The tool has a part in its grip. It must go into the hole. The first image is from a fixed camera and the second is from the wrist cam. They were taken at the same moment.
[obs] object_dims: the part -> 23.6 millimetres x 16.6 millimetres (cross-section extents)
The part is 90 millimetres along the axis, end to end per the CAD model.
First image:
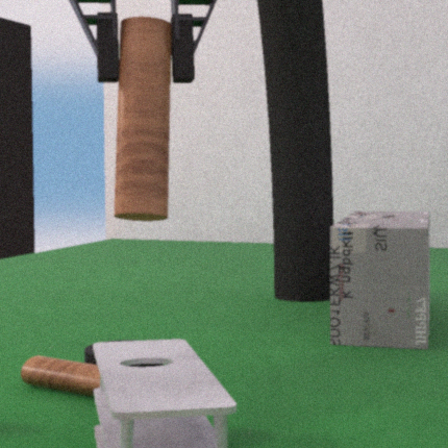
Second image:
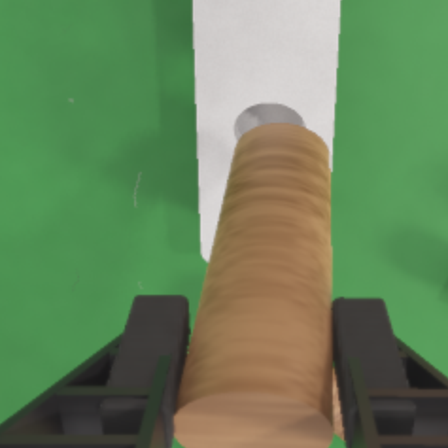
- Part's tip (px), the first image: (141, 217)
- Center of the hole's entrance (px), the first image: (147, 362)
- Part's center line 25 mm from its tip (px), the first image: (142, 161)
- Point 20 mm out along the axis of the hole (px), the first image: (146, 316)
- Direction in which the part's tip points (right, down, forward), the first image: [-0.01, 0.97, -0.23]
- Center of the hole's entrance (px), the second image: (270, 130)
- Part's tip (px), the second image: (282, 155)
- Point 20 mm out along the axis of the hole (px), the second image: (270, 139)
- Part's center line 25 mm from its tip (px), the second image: (276, 207)
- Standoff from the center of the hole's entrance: 63.9 mm
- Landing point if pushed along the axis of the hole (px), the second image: (277, 120)
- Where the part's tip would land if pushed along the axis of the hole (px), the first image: (142, 364)

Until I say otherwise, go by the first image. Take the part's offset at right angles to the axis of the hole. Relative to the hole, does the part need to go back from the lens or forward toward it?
Back from the lens, 3.3 mm.

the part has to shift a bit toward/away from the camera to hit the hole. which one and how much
away, 3.3 mm

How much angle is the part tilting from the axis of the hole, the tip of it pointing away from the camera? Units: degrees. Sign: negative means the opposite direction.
-16

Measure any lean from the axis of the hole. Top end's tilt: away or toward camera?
away

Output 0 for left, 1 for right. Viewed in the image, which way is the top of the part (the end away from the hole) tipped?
1

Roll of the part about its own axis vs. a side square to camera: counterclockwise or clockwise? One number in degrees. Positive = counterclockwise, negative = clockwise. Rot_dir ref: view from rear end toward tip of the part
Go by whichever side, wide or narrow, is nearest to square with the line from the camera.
6

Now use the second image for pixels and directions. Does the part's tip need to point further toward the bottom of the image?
Yes

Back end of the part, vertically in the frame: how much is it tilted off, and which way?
15°, down

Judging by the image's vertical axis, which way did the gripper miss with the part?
Up
